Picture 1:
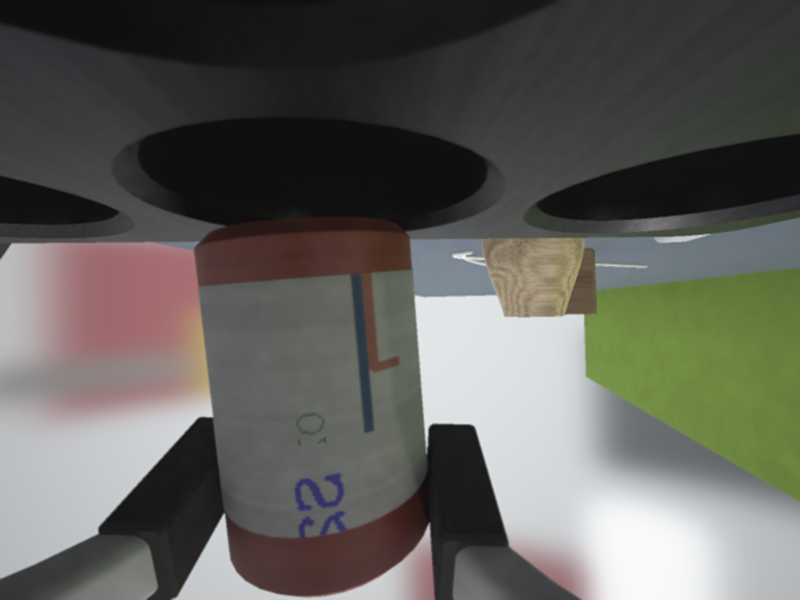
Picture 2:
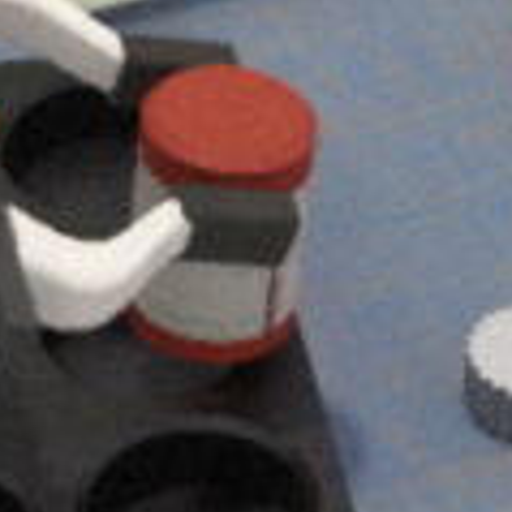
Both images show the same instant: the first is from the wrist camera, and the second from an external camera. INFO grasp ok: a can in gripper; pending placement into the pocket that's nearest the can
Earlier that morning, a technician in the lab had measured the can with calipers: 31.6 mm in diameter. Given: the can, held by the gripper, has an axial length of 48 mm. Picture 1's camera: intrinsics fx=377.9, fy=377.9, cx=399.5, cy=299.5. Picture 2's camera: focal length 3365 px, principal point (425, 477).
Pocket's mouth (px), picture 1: (327, 203)
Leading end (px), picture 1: (307, 231)
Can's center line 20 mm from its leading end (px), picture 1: (319, 359)
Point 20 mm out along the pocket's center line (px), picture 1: (330, 359)
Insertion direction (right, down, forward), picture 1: [-0.02, -1.00, 0.02]
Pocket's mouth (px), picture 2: (149, 312)
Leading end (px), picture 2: (208, 316)
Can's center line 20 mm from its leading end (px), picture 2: (217, 232)
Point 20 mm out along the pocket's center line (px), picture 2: (150, 233)
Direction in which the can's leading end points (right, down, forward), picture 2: [-0.13, 0.74, 0.66]
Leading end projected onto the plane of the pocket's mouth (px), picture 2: (207, 322)
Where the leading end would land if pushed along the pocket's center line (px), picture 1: (307, 221)

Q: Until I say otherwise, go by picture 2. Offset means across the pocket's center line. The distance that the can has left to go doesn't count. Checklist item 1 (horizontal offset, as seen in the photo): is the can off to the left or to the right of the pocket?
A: Right

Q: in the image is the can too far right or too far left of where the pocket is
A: too far right

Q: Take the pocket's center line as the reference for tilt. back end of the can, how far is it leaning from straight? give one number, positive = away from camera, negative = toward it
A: +4.4°

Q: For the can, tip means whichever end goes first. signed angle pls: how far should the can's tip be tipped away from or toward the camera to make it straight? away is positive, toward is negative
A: +4.4°

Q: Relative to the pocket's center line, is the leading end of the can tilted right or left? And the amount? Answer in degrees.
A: 4.1° left

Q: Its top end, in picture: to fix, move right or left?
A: left

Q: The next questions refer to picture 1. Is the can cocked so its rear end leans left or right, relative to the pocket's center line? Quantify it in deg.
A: 4.3° right

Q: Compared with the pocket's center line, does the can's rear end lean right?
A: Yes

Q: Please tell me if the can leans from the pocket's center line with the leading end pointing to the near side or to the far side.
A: Near side

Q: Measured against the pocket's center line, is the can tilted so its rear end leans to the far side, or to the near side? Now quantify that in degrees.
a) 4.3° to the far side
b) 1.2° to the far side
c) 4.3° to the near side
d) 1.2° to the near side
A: a
